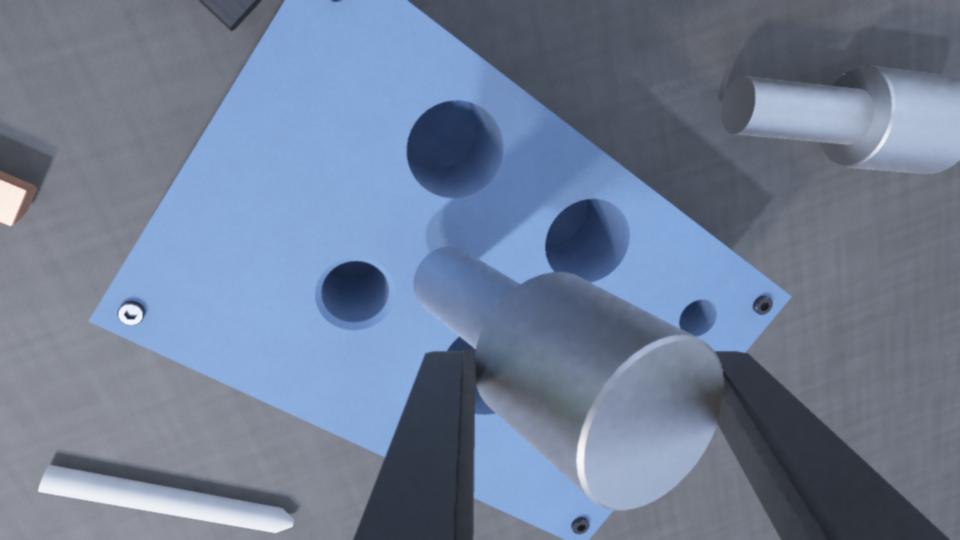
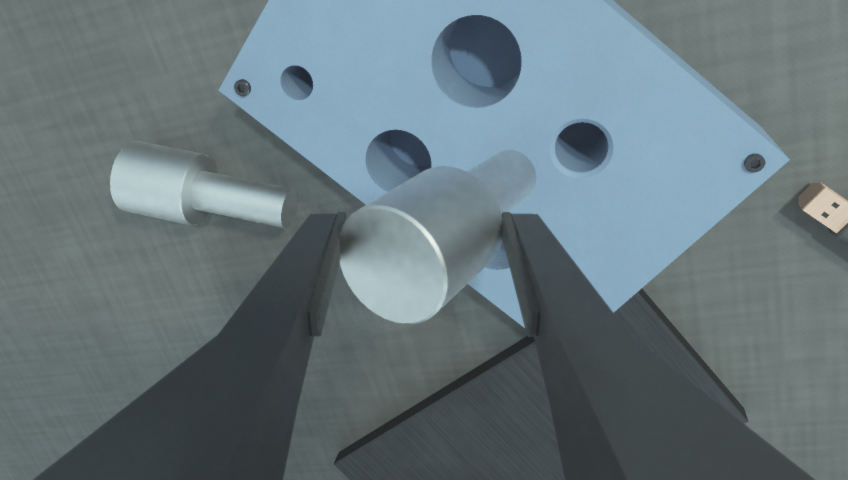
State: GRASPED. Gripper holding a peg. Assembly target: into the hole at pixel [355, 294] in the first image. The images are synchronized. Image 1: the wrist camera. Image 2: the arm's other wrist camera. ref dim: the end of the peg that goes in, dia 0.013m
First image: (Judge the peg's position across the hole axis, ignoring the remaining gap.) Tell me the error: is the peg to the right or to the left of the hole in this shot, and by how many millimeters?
To the right, 17.1 millimeters
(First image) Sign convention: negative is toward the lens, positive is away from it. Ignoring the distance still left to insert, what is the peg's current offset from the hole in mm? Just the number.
-1.5
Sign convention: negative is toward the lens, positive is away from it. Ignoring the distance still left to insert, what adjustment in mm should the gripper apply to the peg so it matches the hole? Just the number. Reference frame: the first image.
1.5
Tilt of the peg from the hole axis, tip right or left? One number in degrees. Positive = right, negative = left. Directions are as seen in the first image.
-17.4
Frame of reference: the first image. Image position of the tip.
[444, 279]
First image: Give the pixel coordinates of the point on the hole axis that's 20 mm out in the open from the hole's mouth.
[362, 340]
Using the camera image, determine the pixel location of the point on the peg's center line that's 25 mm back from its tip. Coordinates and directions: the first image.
[517, 330]
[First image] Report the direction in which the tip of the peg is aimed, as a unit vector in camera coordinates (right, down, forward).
[-0.51, -0.31, 0.80]
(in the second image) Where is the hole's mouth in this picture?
[581, 149]
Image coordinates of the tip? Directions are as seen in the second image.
[511, 175]
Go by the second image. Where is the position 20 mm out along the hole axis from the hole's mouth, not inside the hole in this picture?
[580, 175]
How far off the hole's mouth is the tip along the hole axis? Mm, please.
8.6 mm
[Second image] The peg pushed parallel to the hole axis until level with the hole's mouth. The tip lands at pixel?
[515, 164]
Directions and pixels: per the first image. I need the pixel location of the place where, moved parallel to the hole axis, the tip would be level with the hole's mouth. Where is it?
[437, 263]
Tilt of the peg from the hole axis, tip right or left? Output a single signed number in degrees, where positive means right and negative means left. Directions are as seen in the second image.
17.7
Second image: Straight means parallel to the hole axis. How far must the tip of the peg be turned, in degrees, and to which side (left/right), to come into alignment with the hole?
17.7 degrees, left
